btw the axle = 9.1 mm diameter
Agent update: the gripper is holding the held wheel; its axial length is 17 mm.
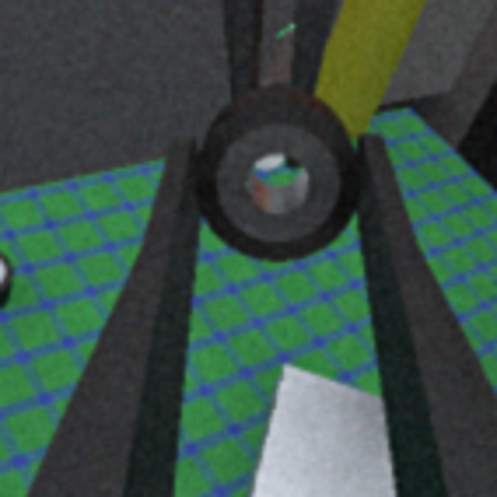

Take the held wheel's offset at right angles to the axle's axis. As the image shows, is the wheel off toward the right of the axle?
Yes

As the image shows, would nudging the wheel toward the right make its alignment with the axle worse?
Yes

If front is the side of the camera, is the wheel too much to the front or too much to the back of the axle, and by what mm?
Too much to the front, 8 mm.

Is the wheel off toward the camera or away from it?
toward

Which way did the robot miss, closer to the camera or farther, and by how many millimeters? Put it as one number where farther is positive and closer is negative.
-8 mm
